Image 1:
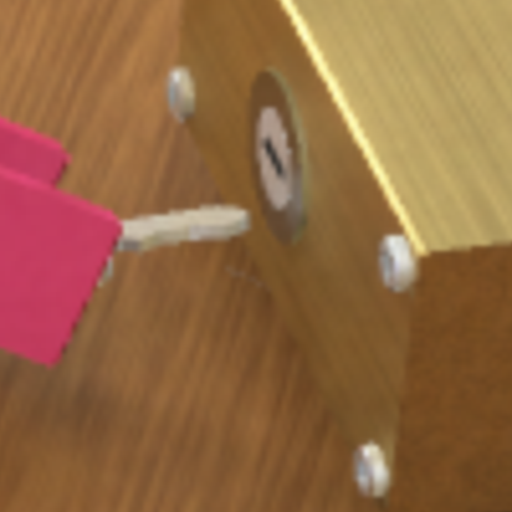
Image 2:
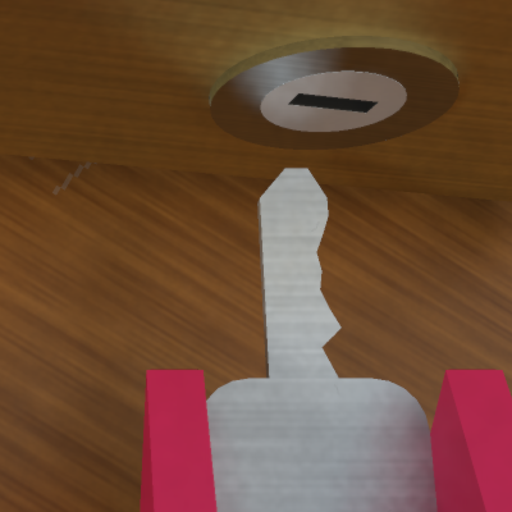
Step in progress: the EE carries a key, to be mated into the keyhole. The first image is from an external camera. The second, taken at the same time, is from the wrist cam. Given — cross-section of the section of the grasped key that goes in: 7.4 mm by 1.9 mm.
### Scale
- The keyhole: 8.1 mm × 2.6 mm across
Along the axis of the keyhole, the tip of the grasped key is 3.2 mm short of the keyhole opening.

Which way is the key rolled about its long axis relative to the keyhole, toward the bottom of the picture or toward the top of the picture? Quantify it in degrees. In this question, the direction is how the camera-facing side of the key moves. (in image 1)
Up, 15 deg
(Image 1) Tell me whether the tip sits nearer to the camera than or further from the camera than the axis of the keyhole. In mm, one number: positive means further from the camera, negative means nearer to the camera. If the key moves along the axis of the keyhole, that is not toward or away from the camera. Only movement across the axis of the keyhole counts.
+5.8
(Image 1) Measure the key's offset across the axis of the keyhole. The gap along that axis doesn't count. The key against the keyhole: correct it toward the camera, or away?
toward the camera
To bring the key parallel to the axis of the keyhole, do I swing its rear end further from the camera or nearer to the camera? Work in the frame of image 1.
Nearer
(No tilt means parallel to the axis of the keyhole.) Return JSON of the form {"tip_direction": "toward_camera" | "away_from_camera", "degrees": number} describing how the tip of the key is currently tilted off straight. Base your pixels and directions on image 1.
{"tip_direction": "toward_camera", "degrees": 2}
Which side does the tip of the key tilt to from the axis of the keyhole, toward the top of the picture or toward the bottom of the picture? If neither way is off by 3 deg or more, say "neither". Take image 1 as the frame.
neither
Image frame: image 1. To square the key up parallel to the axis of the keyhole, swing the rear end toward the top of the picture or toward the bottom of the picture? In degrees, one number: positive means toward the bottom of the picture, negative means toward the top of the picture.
-2
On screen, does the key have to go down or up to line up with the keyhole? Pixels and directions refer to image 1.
Up
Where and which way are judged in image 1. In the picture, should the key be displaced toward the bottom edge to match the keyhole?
No
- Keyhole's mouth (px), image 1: [274, 157]
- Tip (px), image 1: [246, 219]
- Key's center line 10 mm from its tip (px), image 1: [174, 230]
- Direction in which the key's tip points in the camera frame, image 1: [0.93, -0.21, 0.29]
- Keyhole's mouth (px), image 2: [332, 102]
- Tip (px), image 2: [294, 171]
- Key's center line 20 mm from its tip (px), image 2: [307, 375]
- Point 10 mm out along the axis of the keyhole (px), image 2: [342, 203]
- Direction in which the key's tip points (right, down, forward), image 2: [0.00, -0.93, 0.36]
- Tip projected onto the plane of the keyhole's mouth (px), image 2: [292, 141]
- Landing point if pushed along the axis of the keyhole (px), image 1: [269, 216]
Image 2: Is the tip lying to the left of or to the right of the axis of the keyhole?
Left
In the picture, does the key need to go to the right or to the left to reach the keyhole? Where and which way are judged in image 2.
It needs to go to the right.
